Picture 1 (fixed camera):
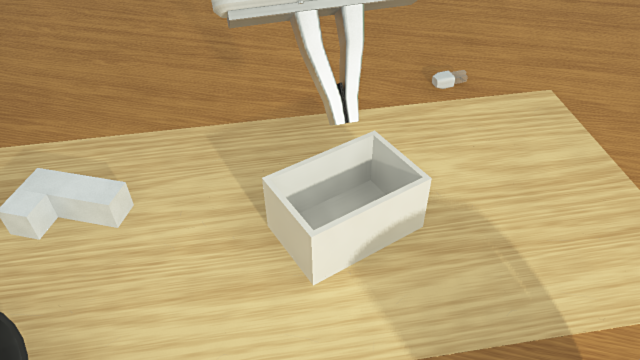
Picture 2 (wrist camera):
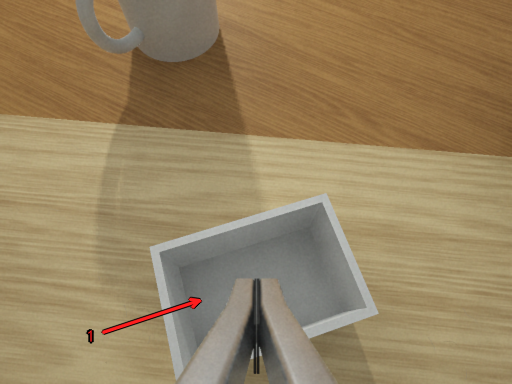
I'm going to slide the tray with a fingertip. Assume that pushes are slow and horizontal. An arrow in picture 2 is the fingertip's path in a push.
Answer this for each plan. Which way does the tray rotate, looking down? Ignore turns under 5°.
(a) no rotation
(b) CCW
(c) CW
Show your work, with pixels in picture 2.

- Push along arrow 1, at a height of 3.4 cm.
Center of mass: [259, 286]
Path: [103, 332] to [199, 300]
Looking along the push, its line passes 0.1 cm left of the center of mass.
That leaves almost no lever to turn it.
Answer: a
